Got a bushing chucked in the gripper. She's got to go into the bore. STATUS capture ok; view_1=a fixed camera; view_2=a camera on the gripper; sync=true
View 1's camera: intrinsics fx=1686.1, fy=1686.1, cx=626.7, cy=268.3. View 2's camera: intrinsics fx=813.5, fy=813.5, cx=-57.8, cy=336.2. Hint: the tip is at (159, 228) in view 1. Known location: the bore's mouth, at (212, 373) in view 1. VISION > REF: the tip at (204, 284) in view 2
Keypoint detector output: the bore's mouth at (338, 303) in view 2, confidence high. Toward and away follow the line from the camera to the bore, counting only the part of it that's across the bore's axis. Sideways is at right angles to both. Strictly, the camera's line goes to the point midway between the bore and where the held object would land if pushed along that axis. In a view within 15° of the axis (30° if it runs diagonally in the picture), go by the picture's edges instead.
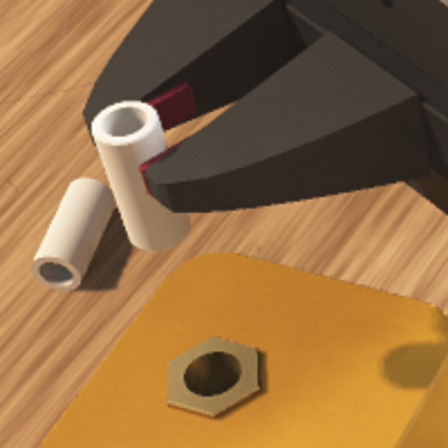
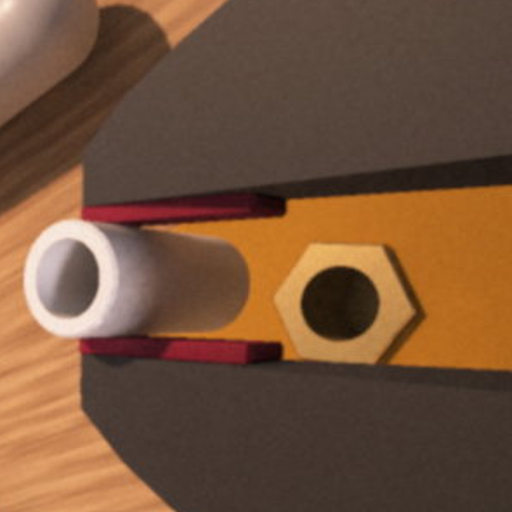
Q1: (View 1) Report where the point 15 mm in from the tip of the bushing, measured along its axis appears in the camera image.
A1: (140, 169)
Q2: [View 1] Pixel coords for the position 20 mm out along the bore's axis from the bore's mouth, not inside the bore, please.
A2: (191, 307)
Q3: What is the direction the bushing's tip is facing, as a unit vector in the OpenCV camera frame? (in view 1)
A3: [0.04, 0.69, 0.72]
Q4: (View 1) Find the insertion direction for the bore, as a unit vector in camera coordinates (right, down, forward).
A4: [0.03, 0.69, 0.72]
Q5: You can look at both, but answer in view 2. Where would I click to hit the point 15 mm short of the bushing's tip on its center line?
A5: (133, 281)
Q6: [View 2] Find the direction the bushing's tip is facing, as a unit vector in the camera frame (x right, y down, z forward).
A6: [0.73, -0.02, 0.68]
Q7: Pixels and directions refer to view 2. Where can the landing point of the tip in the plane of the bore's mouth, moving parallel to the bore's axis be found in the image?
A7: (338, 288)
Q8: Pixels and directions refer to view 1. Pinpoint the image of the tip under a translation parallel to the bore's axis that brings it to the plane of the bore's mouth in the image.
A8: (205, 368)
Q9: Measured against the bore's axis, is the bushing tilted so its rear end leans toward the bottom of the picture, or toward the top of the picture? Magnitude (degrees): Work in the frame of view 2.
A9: 0°
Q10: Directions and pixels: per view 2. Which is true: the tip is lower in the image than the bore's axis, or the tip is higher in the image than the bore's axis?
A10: higher
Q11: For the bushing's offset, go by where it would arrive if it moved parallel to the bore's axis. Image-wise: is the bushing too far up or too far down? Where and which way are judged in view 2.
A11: Too far up
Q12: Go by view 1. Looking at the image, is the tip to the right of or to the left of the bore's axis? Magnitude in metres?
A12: 0.0010 m left
